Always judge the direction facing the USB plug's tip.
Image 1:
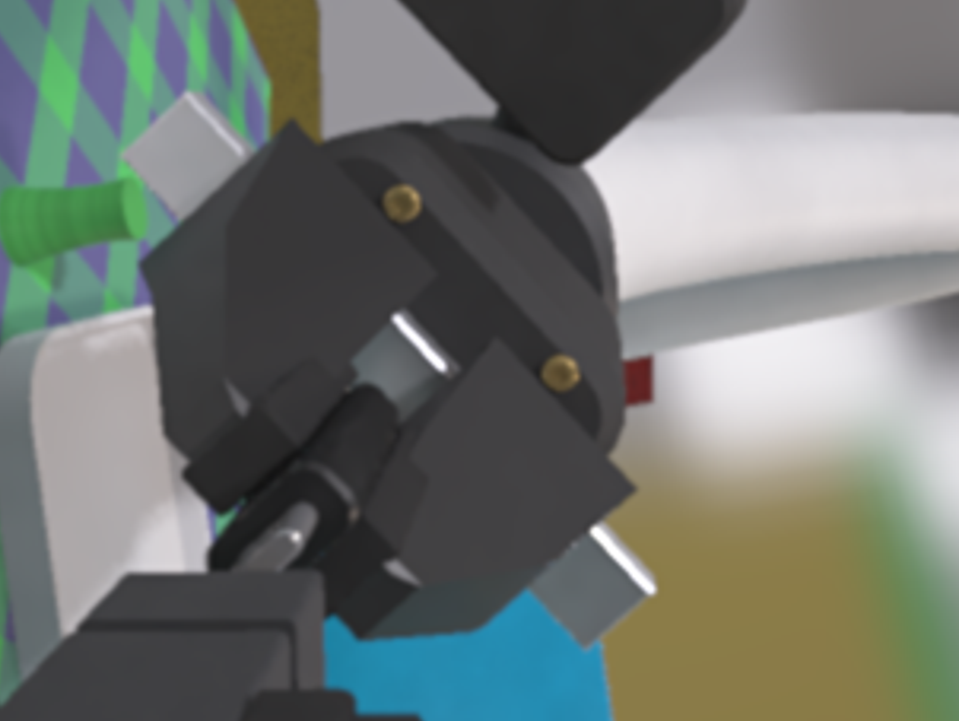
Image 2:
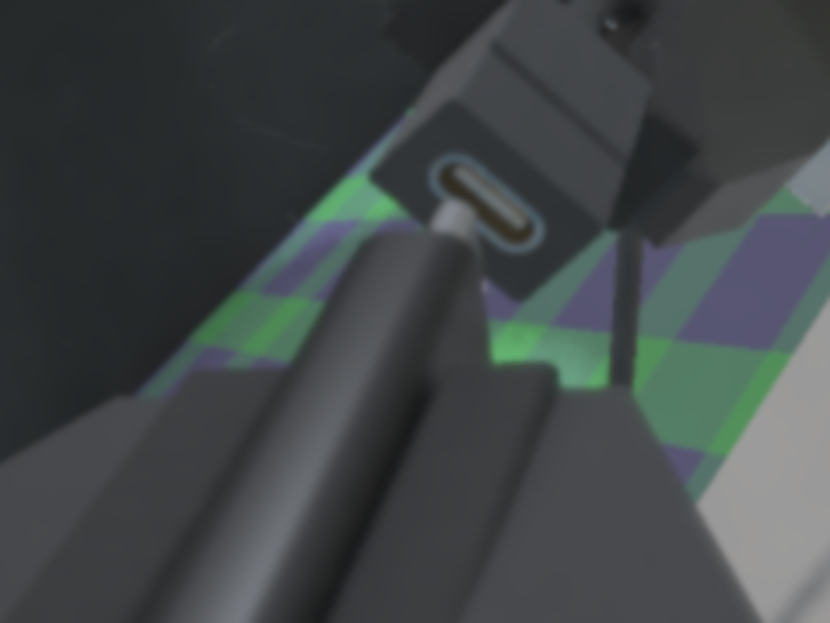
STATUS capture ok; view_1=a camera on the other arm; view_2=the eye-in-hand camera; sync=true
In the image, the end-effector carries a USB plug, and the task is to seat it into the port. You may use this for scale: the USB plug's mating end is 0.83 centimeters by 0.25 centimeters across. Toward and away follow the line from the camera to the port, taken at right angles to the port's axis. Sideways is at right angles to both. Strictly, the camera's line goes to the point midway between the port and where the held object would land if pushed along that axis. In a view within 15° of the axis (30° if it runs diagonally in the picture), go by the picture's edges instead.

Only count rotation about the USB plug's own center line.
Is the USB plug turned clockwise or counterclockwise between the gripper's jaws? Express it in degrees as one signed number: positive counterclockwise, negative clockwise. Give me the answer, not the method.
0
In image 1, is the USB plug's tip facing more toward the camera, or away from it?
toward
